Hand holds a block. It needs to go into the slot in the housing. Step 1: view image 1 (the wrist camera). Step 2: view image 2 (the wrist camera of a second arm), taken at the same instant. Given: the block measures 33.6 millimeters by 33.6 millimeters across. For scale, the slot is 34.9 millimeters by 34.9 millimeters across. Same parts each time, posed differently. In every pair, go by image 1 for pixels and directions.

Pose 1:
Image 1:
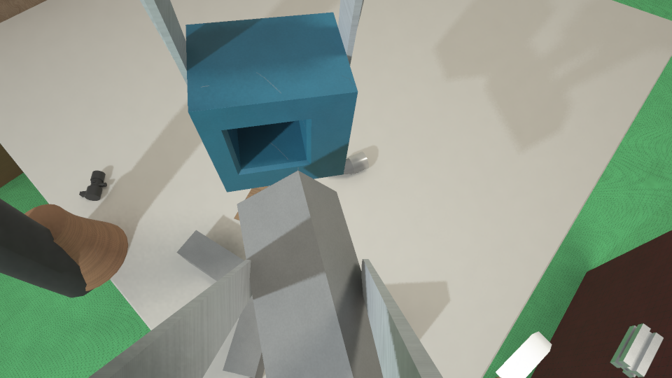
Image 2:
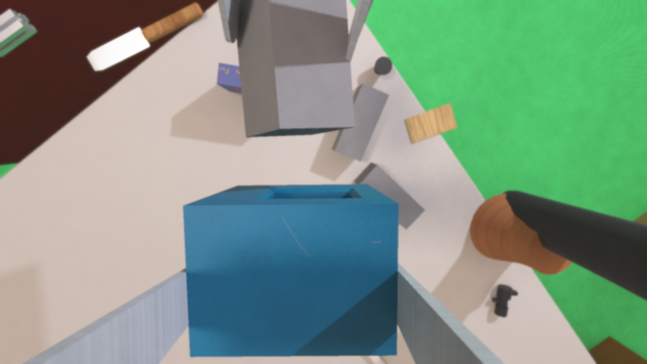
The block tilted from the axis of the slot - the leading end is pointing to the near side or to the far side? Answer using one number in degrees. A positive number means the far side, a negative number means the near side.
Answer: 0
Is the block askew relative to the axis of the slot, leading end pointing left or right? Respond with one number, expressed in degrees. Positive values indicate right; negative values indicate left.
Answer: -4
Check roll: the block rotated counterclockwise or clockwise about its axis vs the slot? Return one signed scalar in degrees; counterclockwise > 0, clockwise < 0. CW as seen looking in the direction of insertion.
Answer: 33
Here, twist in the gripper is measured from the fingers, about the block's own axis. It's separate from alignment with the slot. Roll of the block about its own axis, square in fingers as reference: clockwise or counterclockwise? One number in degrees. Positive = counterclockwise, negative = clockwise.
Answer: 30
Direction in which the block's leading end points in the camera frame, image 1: [-0.26, -0.87, 0.42]
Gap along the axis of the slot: 0.0249 m

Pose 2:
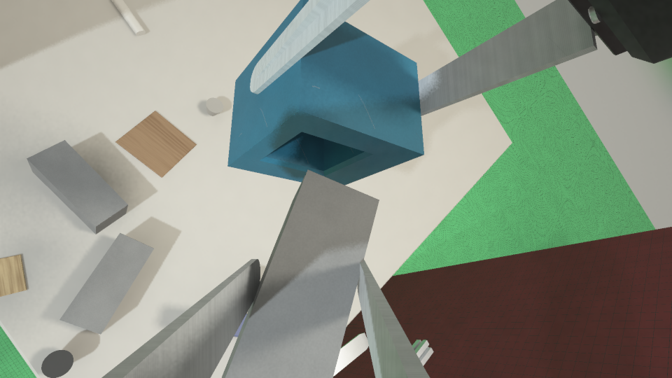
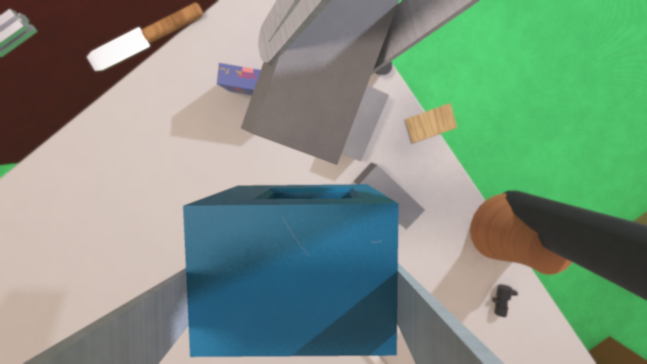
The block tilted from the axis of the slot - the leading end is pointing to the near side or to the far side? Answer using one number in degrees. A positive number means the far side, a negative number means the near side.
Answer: 13
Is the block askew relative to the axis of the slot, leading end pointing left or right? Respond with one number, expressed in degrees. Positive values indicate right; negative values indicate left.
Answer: 17
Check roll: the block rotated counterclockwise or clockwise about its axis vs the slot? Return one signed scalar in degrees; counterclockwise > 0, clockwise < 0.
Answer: 21
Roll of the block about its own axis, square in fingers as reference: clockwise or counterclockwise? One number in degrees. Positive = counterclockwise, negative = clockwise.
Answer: -17
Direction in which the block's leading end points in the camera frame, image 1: [0.29, -0.83, 0.47]
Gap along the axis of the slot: 0.0194 m

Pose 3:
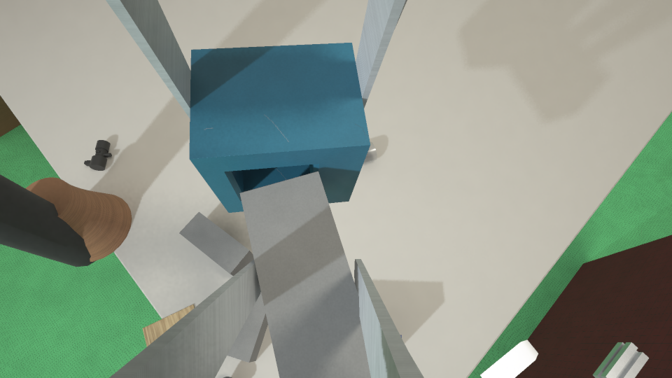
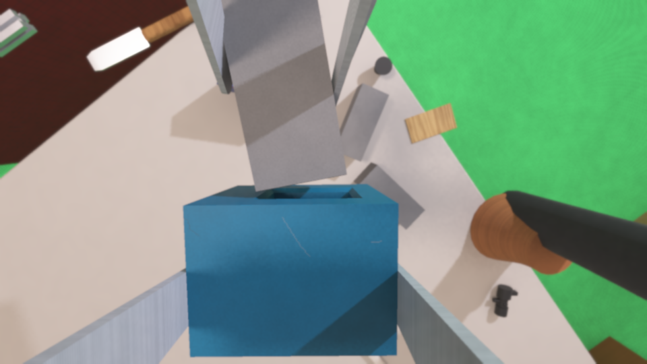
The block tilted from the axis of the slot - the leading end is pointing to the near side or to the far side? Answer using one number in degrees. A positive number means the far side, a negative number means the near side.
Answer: 5
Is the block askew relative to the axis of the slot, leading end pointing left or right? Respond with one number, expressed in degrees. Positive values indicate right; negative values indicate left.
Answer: -9
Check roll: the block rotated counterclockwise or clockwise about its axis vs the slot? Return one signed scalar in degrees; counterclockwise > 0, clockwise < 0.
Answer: 4
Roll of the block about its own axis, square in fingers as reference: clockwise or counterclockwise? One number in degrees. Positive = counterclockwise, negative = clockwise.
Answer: 1
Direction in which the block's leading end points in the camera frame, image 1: [-0.29, -0.88, 0.38]
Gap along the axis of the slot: 0.0064 m

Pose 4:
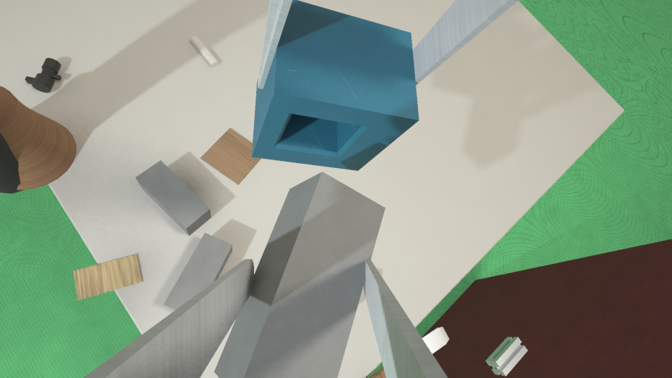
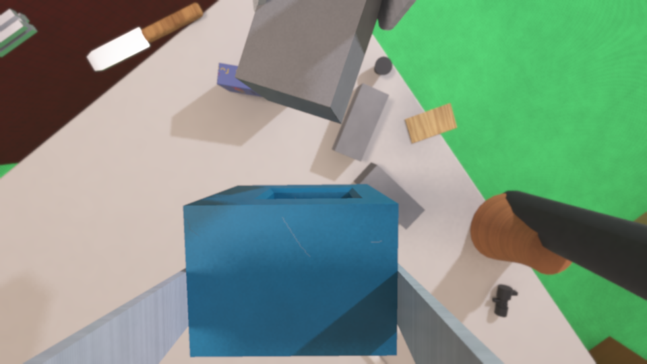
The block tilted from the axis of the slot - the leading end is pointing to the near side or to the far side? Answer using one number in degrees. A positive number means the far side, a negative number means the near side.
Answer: 6
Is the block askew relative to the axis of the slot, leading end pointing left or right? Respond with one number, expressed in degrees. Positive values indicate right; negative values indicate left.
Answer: 18
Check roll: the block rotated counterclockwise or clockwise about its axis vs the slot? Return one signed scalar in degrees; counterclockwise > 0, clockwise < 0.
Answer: -10
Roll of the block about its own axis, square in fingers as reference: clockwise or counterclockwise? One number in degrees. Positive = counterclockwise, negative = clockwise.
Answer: -31
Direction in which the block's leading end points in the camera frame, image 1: [0.31, -0.87, 0.39]
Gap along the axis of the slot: 0.0346 m
